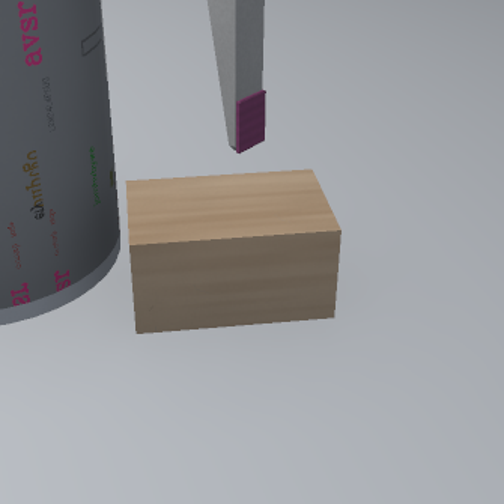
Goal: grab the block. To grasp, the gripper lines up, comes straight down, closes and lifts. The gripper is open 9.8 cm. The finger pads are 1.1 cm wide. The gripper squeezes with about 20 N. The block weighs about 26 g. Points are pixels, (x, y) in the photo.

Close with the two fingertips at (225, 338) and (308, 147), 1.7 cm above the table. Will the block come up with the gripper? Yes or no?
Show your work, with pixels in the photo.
Way in: clear.
The fingers overlap it by 0.9 cm from their tips.
Width at the pads: 3.9 cm
Once gripped, the pads press on it about 15° from head-on.
Weight: about 26 g
Center of mass: (228, 248), 1.1 cm horizontally from the middle of where it's gripped
The pads can hold that.
Answer: Yes
